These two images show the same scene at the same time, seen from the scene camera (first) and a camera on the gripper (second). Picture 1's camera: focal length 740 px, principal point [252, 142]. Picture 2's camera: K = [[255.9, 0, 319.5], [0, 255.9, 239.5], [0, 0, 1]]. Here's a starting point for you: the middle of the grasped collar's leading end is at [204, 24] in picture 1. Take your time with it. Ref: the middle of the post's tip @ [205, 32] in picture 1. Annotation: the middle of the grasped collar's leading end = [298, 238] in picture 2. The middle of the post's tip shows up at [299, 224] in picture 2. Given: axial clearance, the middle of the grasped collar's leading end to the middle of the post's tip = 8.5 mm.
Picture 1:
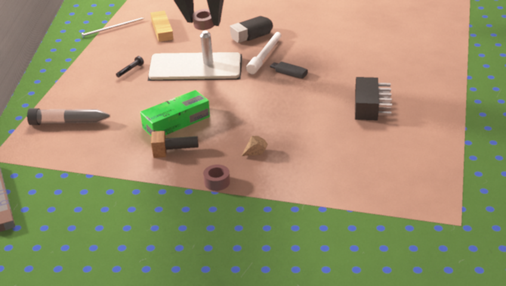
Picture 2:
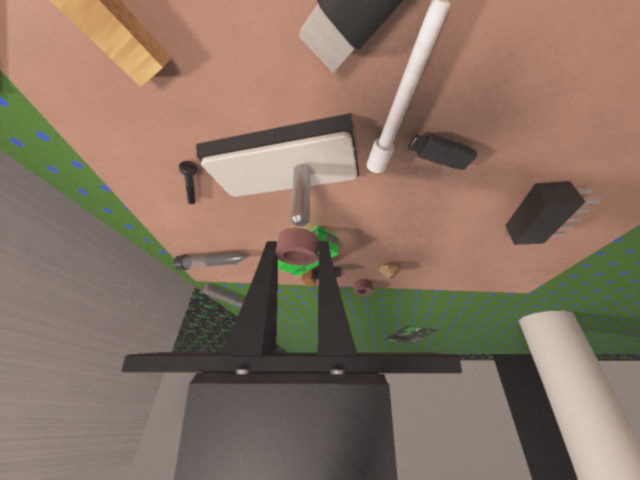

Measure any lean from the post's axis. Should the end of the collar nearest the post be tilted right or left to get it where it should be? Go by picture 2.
left
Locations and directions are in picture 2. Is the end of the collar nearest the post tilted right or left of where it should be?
right
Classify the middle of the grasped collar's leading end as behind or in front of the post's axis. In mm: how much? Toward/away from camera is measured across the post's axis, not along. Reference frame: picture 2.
1.2 mm in front
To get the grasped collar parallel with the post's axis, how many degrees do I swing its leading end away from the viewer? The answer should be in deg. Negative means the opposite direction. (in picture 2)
-4
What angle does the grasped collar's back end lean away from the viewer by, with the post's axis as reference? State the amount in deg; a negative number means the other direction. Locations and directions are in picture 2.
-4
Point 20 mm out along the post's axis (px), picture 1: [203, 14]
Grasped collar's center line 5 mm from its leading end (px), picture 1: [204, 19]
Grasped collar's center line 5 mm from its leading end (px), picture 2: [297, 247]
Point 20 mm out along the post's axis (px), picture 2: [298, 261]
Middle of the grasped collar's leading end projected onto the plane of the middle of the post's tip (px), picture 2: [299, 222]
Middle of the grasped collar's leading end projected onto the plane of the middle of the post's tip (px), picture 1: [205, 32]
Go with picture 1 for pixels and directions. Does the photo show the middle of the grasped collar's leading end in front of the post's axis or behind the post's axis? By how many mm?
1.2 mm behind
